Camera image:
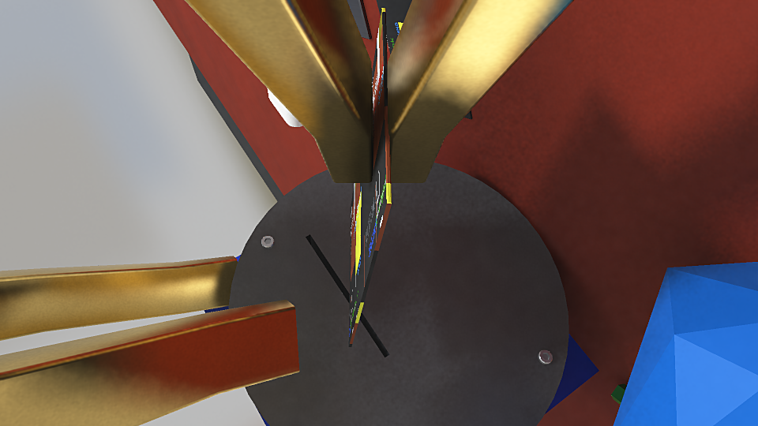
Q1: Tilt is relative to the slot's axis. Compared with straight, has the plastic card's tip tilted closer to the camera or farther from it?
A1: Closer to the camera.

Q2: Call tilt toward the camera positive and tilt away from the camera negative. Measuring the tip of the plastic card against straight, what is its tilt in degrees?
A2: +4°

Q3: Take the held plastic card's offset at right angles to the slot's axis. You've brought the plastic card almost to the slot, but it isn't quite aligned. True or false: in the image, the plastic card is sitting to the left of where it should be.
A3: False

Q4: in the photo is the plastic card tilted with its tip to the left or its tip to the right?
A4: left

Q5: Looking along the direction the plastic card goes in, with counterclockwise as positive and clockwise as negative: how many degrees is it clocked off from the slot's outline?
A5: -33°

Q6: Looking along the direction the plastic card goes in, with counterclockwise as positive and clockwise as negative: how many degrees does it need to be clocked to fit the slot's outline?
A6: 33°

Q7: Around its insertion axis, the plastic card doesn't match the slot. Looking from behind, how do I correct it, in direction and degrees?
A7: Counter-clockwise by 33°

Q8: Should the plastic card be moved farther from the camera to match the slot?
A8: No

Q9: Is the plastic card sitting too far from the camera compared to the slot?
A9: Yes
